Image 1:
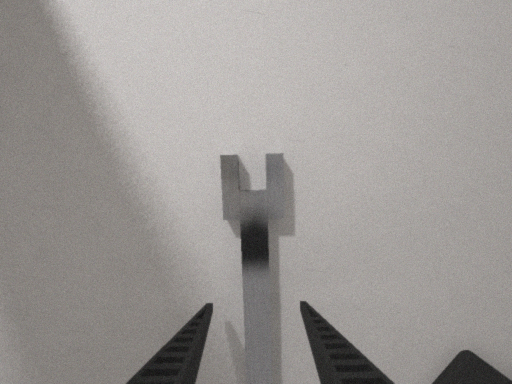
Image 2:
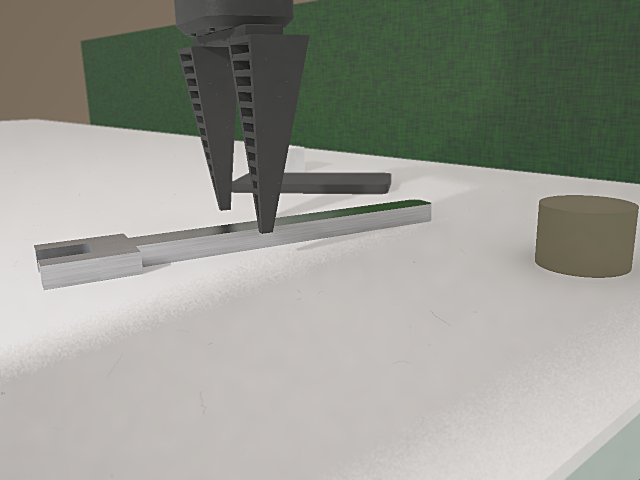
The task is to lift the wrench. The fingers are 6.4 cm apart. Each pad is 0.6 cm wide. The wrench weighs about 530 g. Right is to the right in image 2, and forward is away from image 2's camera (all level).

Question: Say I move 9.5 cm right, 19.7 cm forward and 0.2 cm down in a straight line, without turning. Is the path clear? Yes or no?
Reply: Yes
